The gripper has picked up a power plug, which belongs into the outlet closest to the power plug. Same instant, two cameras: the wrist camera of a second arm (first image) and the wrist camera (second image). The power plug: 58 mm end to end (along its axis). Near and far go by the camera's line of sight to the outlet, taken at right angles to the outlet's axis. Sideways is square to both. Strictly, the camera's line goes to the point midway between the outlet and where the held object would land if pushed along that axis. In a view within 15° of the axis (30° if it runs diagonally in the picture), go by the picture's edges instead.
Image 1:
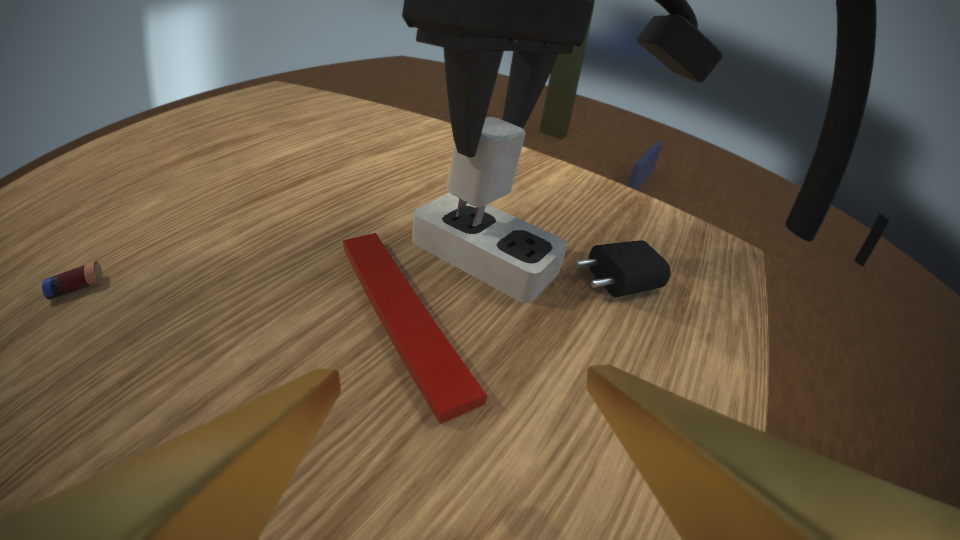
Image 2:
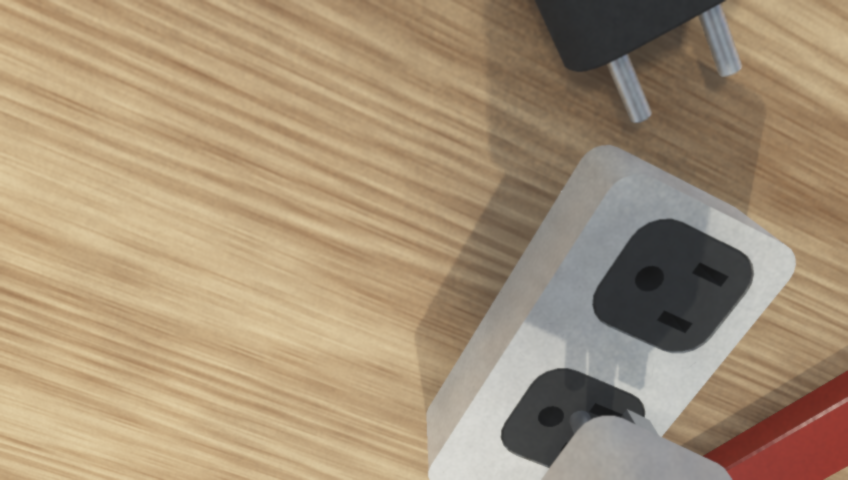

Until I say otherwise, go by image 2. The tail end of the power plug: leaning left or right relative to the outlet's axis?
Right
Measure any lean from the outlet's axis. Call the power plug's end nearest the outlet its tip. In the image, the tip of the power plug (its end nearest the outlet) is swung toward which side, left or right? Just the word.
left
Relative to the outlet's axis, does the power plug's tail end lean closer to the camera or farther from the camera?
Closer
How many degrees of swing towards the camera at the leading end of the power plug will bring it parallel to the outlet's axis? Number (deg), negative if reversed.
2.8
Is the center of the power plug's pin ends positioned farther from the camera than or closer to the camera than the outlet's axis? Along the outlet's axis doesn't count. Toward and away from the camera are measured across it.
Closer
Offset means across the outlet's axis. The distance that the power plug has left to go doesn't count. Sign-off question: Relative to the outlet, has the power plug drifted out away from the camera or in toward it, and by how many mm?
In toward the camera, 1.0 mm
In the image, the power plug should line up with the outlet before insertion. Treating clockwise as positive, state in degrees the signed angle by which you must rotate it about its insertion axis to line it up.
-2.8°
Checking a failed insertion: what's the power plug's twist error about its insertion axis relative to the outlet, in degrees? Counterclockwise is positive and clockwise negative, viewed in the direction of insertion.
-2.8°
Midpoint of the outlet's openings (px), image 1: (469, 219)
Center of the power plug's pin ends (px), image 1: (473, 217)
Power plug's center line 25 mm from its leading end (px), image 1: (481, 180)
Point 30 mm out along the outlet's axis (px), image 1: (475, 174)
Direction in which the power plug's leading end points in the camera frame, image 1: [-0.18, 0.76, 0.62]
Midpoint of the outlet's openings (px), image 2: (572, 425)
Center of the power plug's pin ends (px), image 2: (600, 428)
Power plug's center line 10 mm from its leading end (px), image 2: (615, 458)
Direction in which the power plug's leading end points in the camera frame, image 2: [-0.04, -0.34, 0.94]
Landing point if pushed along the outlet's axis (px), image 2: (595, 414)
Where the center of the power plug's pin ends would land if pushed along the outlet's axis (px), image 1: (473, 223)
